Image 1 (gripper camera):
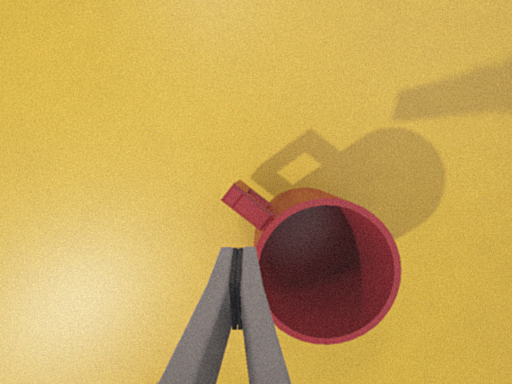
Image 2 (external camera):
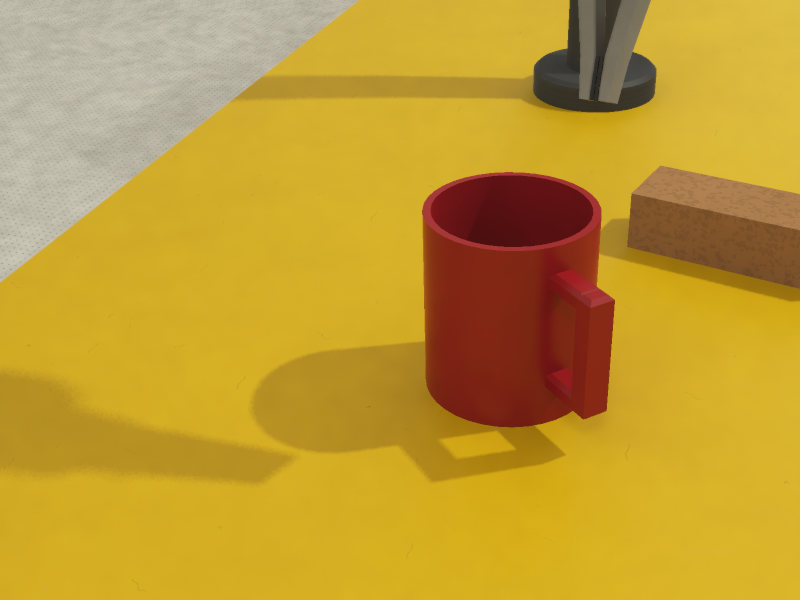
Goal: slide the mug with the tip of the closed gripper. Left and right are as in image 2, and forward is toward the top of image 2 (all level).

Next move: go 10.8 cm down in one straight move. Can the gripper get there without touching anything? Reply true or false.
false
